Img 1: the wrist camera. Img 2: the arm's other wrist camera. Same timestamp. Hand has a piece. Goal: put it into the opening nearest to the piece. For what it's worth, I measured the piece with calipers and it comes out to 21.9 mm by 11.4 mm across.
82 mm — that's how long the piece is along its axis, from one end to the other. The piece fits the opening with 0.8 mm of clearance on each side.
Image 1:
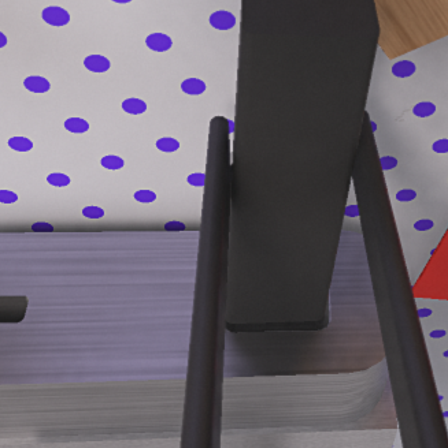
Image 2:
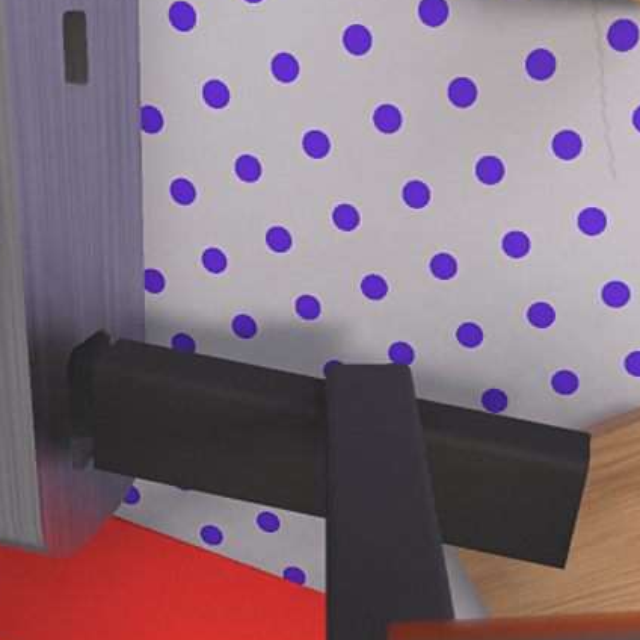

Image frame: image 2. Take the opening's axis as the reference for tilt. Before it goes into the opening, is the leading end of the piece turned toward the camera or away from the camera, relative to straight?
toward
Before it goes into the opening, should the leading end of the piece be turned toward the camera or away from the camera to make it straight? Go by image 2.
away
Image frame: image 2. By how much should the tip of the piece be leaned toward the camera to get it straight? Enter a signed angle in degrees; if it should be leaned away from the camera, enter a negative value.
-3°
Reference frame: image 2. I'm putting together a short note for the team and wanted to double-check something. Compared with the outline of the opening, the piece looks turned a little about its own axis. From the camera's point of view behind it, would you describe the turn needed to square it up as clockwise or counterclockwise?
Clockwise
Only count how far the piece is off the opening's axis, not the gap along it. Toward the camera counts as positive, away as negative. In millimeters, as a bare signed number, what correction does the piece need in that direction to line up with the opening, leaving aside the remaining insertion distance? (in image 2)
-1.3
